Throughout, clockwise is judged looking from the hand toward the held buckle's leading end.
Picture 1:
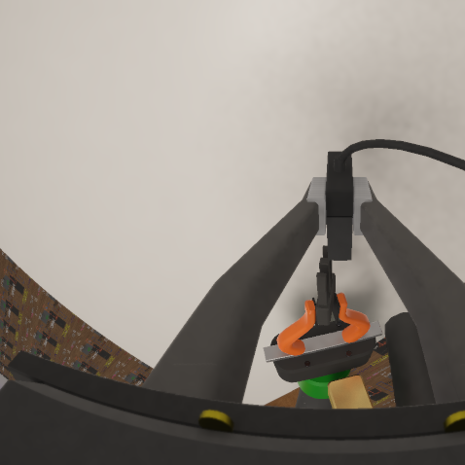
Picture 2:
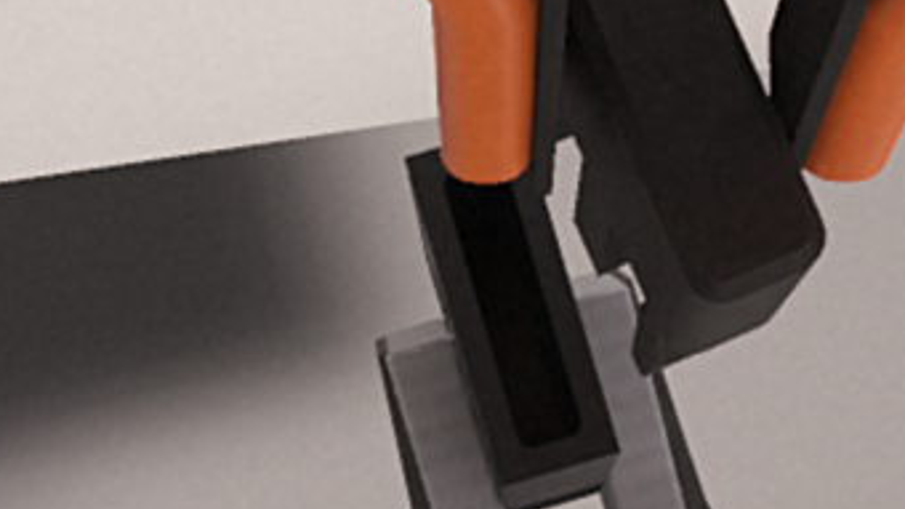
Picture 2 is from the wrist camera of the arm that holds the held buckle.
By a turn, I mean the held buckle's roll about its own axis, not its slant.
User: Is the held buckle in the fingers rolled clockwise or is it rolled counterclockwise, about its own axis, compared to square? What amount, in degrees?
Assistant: 23.8° counterclockwise
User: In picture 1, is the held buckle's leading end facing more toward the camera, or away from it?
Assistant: Toward
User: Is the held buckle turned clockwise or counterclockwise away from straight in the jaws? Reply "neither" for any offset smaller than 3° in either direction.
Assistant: Counterclockwise
